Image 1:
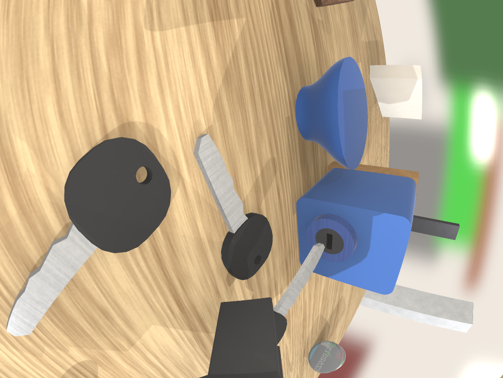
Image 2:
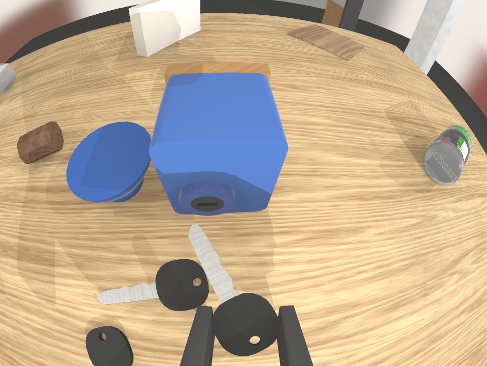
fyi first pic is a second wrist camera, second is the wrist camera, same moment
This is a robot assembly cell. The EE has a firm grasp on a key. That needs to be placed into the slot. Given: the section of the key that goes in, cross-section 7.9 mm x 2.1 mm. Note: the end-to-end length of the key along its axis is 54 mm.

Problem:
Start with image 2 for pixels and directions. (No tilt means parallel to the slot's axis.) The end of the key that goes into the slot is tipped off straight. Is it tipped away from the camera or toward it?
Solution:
toward
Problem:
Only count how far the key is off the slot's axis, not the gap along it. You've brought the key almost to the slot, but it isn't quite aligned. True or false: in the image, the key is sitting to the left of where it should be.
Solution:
True
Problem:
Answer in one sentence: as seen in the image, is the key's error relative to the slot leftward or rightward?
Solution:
Its error is leftward.
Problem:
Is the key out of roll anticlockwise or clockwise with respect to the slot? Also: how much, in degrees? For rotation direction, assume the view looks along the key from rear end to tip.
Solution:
anticlockwise, 4°
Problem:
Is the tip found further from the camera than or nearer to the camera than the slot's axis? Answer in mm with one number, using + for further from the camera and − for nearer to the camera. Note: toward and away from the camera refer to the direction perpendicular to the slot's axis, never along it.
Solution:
0
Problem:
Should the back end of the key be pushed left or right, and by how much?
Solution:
Left, 24°
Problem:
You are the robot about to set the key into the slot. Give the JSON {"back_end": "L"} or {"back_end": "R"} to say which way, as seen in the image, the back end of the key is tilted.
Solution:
{"back_end": "R"}
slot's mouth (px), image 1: (329, 241)
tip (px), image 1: (322, 245)
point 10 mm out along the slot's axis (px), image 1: (319, 255)
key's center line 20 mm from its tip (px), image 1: (296, 288)
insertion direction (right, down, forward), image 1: [0.63, -0.41, 0.66]
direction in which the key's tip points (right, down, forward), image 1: [0.57, -0.72, 0.40]
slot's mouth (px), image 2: (207, 204)
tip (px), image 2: (194, 225)
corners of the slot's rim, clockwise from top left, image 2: (196, 203), (217, 202), (217, 205), (197, 206)
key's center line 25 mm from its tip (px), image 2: (222, 283)
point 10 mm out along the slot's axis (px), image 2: (207, 227)
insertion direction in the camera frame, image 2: [-0.09, -0.85, 0.52]
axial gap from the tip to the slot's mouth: 9 mm
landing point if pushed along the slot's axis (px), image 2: (194, 204)
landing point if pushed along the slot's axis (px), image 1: (331, 232)
